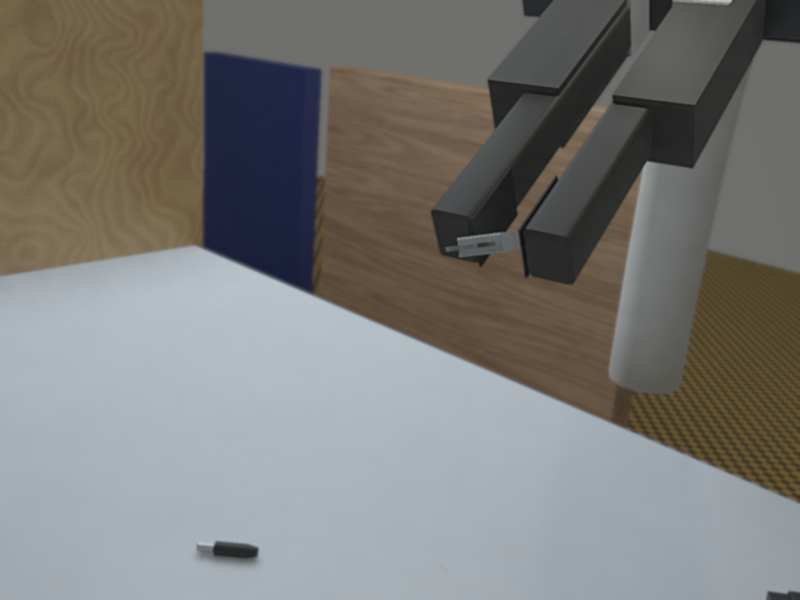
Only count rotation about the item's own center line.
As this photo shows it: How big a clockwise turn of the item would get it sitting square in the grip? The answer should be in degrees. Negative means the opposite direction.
17.7
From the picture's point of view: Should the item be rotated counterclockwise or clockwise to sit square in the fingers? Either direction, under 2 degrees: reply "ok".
clockwise
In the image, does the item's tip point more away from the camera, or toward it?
toward
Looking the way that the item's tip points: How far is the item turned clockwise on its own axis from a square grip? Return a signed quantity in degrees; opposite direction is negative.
17.7
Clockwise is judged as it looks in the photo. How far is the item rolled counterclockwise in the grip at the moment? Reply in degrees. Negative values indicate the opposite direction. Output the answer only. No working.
17.7
